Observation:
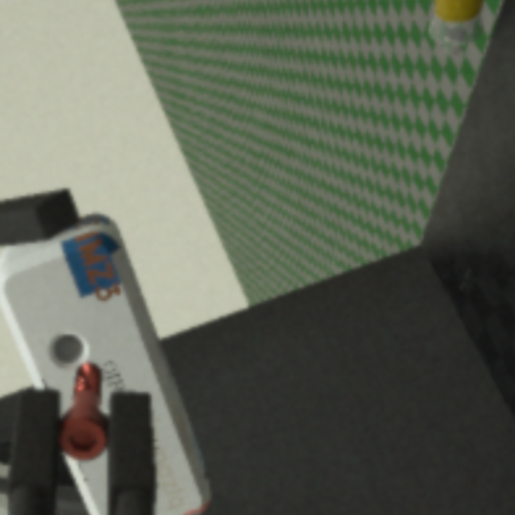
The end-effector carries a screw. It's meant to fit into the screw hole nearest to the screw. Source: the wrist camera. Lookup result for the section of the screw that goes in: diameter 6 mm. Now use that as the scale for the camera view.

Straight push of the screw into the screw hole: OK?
No. Shift the screw 4.7 mm to the left and 1.2 mm nearer to the camera. Then slide it straight in.
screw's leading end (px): (89, 374)
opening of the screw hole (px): (68, 350)
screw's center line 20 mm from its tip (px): (85, 415)
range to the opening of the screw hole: 21.2 cm
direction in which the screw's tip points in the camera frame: [0.03, -0.44, 0.90]
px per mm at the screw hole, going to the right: 4.5
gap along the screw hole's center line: 10.4 mm
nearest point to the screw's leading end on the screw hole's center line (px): (67, 368)
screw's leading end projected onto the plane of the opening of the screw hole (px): (89, 356)
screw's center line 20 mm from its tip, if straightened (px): (88, 413)
